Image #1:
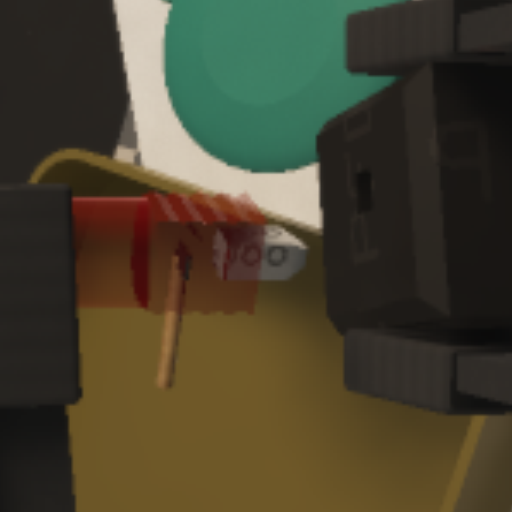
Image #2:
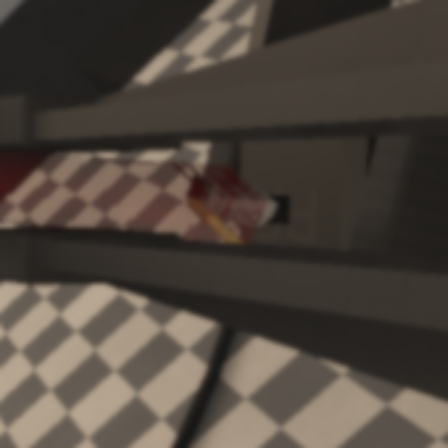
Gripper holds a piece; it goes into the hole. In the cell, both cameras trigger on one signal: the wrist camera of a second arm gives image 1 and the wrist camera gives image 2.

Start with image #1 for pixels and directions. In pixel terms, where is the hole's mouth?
(363, 191)
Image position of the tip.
(303, 253)
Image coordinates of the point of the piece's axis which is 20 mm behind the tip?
(97, 252)
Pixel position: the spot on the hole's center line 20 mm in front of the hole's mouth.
(160, 193)
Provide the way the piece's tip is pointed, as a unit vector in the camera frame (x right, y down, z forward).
[0.99, 0.01, 0.14]
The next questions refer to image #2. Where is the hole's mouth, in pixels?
(278, 209)
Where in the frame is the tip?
(270, 206)
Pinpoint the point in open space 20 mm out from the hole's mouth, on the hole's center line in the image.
(154, 205)
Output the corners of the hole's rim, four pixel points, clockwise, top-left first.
(268, 195), (290, 195), (289, 224), (267, 223)
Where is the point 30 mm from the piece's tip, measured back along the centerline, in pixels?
(69, 191)
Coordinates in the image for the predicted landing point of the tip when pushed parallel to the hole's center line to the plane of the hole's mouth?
(311, 208)
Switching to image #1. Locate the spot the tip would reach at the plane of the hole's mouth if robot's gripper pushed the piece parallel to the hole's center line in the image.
(369, 252)
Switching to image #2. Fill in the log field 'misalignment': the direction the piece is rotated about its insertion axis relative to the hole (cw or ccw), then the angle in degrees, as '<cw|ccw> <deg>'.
cw 31
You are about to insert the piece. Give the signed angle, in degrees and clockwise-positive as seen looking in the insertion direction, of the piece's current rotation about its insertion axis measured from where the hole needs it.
+31°
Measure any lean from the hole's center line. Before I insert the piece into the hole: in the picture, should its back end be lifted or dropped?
Dropped
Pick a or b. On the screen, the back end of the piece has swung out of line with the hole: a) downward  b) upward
b
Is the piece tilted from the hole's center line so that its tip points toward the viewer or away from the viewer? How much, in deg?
Toward, 1°
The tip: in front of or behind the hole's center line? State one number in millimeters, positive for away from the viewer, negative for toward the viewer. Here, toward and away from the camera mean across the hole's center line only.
-5.9
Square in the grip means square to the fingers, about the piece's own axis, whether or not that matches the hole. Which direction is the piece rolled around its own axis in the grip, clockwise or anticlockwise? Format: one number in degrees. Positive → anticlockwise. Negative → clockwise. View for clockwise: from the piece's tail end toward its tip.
-31
